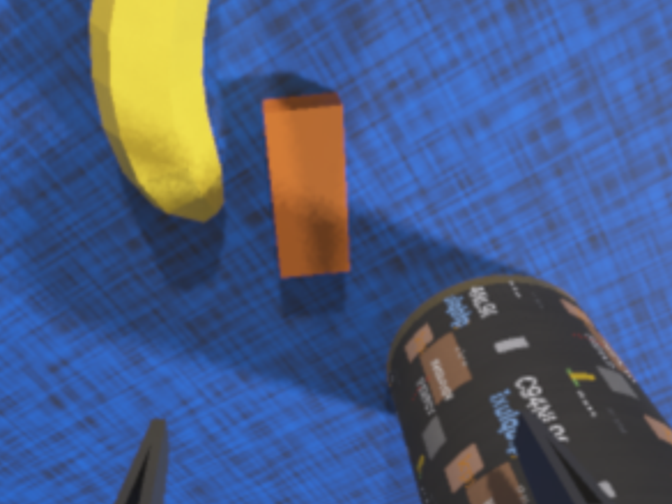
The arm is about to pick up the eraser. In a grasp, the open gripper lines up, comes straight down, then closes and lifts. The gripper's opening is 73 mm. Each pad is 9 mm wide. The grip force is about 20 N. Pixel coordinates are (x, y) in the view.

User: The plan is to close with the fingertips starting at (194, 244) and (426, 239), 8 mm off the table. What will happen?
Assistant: It's held firmly, and lifts cleanly.
